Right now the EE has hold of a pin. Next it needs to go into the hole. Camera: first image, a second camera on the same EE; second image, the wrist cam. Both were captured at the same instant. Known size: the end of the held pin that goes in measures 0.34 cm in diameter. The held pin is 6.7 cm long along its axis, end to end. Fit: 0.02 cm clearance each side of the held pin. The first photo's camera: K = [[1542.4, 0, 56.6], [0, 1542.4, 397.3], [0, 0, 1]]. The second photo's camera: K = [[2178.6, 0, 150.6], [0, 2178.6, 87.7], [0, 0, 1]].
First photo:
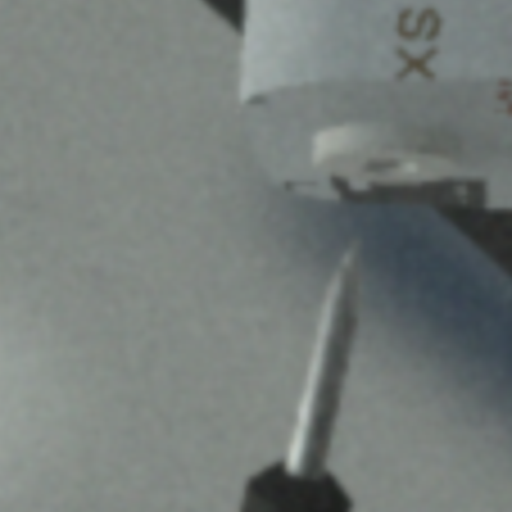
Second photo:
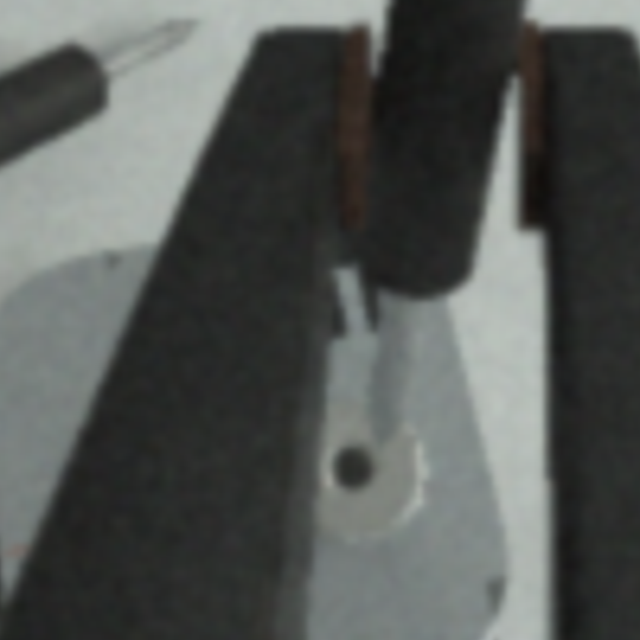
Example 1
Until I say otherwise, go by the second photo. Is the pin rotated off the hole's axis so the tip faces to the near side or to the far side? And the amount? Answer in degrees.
near side, 22°

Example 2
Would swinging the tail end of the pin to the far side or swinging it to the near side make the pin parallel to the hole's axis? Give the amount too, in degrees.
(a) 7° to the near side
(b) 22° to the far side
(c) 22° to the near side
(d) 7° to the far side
c
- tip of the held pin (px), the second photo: [379, 449]
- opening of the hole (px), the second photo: [351, 466]
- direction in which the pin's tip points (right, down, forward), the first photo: [0.16, -0.94, -0.31]
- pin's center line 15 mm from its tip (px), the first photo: [318, 406]
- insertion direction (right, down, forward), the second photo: [0.08, 0.46, 0.89]
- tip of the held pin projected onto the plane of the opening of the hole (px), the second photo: [378, 472]
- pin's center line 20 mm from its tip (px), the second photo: [408, 282]
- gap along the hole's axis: 6.5 mm
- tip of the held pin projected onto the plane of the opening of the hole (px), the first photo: [361, 164]
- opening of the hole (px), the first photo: [387, 167]

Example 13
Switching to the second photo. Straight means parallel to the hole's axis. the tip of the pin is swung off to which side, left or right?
left
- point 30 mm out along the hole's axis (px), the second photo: [353, 343]
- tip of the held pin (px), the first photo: [355, 239]
